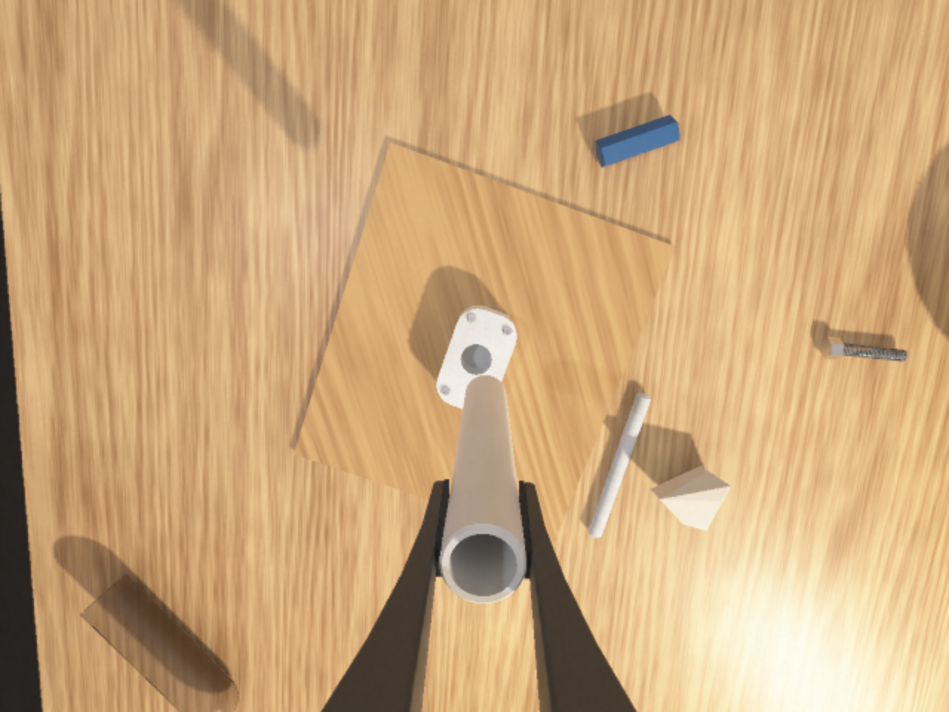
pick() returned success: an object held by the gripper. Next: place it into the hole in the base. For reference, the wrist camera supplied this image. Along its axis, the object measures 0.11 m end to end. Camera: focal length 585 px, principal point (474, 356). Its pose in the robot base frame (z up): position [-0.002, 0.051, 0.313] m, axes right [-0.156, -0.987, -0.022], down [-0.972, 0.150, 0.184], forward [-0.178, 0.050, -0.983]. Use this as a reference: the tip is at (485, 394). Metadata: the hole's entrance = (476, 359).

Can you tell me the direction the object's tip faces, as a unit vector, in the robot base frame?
[0.00, 0.00, -1.00]
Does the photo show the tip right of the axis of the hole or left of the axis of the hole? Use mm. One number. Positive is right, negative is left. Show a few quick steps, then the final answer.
Tip at (485, 394), hole at (476, 359)
Gap along the axis ≈ 65.5 mm
Pushed straight in, it lands at (486, 359)
Its miss has a component of 9.8 px right
Scale that way ≈ 2.19 px/mm
Offset = 9.8 / 2.19 = 4.5 mm
=> 4.5
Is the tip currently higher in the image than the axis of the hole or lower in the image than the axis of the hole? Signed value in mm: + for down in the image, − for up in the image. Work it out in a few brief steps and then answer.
Tip at (485, 394), hole at (476, 359)
Gap along the axis ≈ 65.5 mm
Pushed straight in, it lands at (486, 359)
Its miss has a component of 0.6 px up in the image
Scale that way ≈ 2.15 px/mm
Offset = 0.6 / 2.15 = 0.3 mm
=> -0.3
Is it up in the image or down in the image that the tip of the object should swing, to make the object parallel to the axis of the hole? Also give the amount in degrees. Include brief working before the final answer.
Tip at (485, 394)
50 mm back along its center line: (484, 442)
If it were straight, that would be at (484, 442)
The difference has a component of 0.0 px up in the image
At about 3.65 px/mm, that's 0.0 / 3.65 = 0.0 mm
Its back end leans asin(0.0 / 50) = 0° that way
=> 0°
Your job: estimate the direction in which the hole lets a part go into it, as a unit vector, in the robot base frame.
[0.00, 0.00, -1.00]
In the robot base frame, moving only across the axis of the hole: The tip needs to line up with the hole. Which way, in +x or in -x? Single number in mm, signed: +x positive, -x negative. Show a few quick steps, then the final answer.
Move right ≈ -4.5 mm, along [-0.16, -0.99, 0.00]
Move down in the image ≈ 0.3 mm, along [-0.99, 0.16, 0.00]
x: -4.5 × -0.16 + 0.3 × -0.99 = 0.4 mm
=> 0.4
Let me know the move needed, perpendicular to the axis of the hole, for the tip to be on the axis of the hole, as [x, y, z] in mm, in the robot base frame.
[0.4, 4.5, 0.0]
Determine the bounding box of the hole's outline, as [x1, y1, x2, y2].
[460, 344, 491, 374]
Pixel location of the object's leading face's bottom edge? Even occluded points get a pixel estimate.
(485, 414)
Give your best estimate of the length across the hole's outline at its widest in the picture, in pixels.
31 px
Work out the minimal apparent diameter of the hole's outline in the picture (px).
30 px
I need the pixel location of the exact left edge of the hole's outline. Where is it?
(460, 359)
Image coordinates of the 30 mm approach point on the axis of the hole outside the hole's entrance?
(474, 373)
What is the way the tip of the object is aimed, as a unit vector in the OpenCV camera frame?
[0.02, -0.18, 0.98]
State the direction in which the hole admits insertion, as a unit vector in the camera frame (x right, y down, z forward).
[0.02, -0.18, 0.98]
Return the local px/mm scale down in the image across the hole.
2.2
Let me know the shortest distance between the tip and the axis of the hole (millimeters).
4.5 mm
